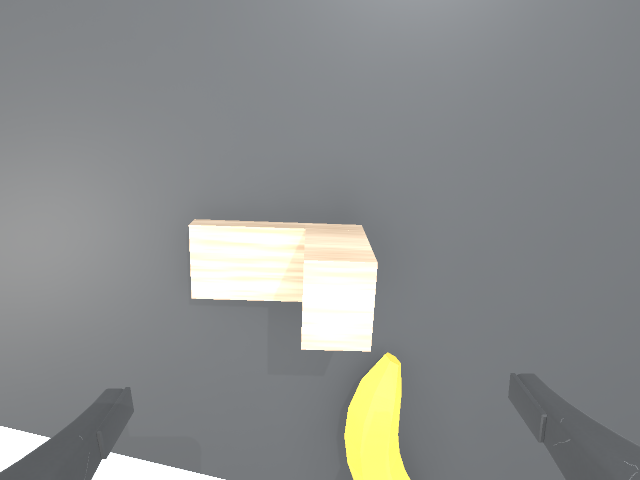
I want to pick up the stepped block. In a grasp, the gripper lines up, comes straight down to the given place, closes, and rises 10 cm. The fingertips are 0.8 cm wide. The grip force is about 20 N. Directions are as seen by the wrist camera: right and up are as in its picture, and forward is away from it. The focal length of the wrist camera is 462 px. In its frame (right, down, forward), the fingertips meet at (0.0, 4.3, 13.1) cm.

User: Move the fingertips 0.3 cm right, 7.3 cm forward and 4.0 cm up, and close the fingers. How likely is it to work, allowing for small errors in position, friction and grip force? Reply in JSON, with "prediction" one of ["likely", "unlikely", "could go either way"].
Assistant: {"prediction": "likely"}

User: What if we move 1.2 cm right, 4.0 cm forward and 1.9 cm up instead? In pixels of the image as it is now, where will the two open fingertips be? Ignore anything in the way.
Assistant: (209, 310) and (497, 299)

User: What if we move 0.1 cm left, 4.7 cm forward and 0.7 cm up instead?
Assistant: (179, 340) and (457, 330)

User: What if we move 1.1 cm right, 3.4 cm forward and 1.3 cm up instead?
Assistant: (200, 329) and (500, 319)

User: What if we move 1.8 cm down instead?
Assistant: (132, 463) and (508, 449)

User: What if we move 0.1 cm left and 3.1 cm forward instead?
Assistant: (164, 368) and (468, 357)

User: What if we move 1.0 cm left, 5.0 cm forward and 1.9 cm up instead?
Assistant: (160, 306) and (432, 296)

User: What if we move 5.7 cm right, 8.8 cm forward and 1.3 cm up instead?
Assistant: (329, 308) and (553, 300)
